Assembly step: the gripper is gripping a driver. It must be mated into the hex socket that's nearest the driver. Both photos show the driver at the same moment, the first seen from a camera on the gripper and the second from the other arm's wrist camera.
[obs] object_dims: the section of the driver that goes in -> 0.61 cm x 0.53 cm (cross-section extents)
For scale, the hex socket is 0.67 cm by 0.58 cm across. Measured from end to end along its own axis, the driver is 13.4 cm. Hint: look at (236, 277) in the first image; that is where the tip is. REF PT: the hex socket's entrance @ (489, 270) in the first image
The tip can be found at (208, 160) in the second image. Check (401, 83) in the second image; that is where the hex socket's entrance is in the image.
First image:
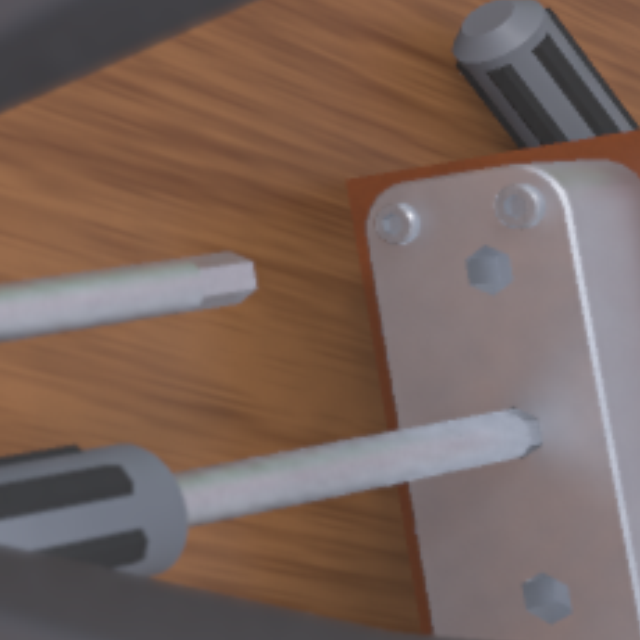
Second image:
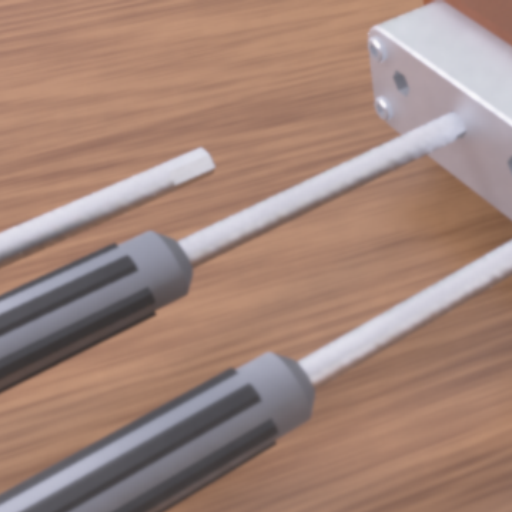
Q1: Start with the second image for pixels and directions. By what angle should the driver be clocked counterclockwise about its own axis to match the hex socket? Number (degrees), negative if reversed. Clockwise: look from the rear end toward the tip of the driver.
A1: 0
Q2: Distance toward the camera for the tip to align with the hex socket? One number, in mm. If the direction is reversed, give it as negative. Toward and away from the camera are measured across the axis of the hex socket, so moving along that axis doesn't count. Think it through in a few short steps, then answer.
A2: The second image: tip at (208, 160), hex socket at (401, 83)
The first image: tip at (236, 277), hex socket at (489, 270)
Let g be the gap along the axis, d the offset away from the second image's camera, and s the offset downward in the second image
s ≈ -1.6 mm
In the second image it looks 45.0 mm out along the axis: 0.89 g + 0.47 d = 45.0
In the first image it looks -2.6 mm across the axis (down is positive): -0.79 d + 0.62 s = -2.6
Solving: g = 49.5 mm, d = 2.0 mm
=> 2.0
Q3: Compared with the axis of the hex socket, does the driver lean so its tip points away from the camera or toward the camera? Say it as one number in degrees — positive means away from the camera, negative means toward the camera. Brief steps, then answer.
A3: If it were straight, the driver would be seen about 73° from end-on
It's seen about 70° from end-on
Its rear end leans 73 - 70 = 3° toward the camera, so its tip points away from the camera
=> 3
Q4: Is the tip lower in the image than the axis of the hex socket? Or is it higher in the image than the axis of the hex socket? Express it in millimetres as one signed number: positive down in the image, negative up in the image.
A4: -1.6
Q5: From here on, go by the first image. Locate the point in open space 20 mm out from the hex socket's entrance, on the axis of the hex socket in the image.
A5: (396, 281)
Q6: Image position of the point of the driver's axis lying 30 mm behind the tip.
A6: (60, 303)
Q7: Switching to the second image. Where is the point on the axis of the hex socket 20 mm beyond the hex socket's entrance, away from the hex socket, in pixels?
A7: (331, 114)
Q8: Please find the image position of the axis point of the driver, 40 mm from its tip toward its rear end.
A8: (30, 238)
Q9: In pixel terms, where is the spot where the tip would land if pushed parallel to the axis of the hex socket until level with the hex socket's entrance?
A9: (394, 78)
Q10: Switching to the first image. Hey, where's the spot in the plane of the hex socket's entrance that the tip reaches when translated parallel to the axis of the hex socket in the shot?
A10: (485, 250)
